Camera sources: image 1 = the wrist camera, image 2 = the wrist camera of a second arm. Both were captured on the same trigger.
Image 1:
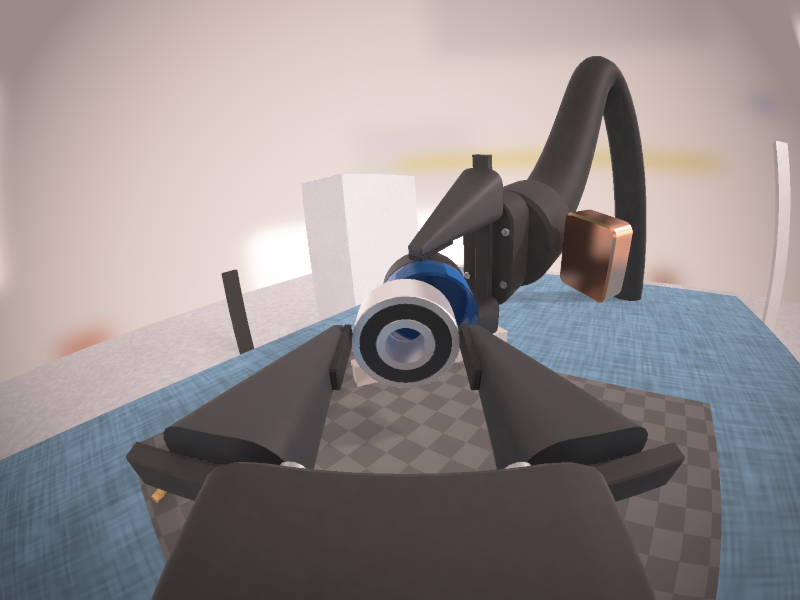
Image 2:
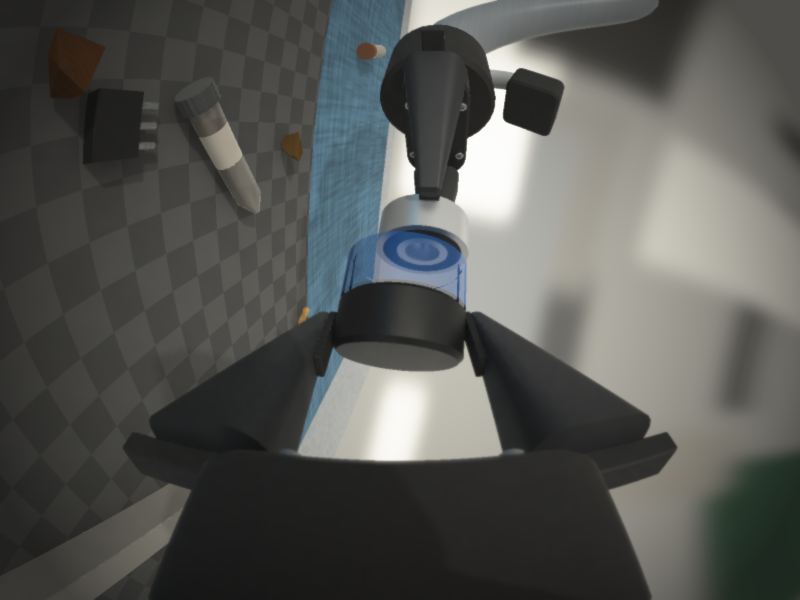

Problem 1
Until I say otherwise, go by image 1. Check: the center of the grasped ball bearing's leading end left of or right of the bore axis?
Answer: left
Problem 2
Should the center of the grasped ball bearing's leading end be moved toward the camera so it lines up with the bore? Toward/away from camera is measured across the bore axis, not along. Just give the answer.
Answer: no
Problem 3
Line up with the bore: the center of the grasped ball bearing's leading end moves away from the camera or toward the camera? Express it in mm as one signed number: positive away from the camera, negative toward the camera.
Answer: +4.8
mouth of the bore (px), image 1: (428, 320)
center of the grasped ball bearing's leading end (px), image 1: (405, 324)
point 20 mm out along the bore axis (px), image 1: (431, 346)
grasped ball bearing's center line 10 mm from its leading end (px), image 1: (405, 338)
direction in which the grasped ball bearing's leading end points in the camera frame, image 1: [0.01, -0.40, 0.92]
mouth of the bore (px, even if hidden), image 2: (407, 265)
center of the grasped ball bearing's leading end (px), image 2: (422, 252)
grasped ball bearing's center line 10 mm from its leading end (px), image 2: (423, 231)
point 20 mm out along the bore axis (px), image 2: (412, 220)
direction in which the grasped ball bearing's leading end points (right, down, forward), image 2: [-0.11, 0.92, -0.38]
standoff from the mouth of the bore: 11.4 mm
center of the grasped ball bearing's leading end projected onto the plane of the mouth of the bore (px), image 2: (419, 278)
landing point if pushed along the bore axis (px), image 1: (405, 311)
